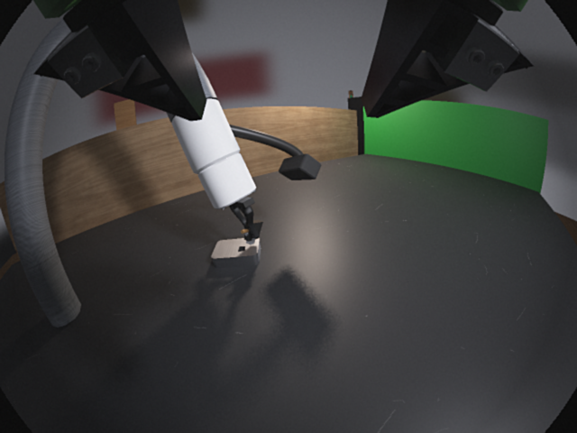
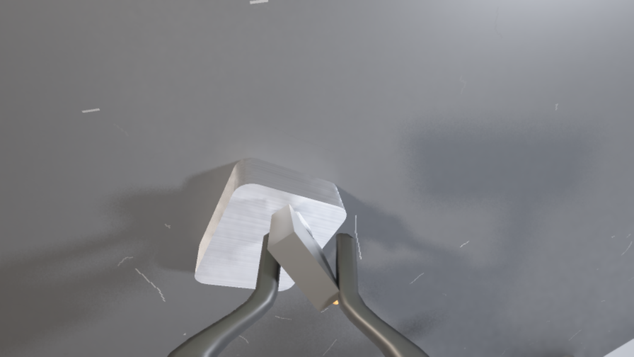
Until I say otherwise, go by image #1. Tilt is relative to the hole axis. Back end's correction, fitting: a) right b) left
b
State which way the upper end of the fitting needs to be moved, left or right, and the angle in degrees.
Left, 21 degrees
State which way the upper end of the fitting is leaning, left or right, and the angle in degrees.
Right, 21 degrees
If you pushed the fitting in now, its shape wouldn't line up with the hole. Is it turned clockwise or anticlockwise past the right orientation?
It's turned clockwise past it.
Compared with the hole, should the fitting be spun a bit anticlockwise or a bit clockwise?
anticlockwise
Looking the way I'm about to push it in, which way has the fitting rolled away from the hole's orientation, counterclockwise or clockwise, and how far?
Clockwise, 33°.
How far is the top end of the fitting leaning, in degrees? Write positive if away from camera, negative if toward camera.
+7°
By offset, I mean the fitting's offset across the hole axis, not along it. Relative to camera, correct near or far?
Near
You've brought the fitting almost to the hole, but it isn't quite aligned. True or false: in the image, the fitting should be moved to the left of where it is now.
True
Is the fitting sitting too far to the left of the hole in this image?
No
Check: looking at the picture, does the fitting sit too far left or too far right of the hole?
Too far right
